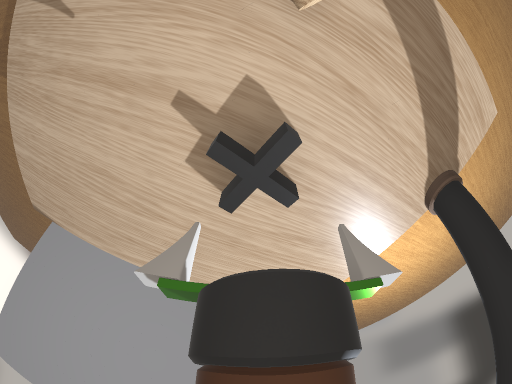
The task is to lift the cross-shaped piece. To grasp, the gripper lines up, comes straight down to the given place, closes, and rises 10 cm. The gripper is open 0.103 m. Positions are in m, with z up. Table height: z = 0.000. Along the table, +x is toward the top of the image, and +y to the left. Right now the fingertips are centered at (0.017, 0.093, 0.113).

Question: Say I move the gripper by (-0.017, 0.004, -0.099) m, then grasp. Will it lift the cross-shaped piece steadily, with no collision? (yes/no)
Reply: yes
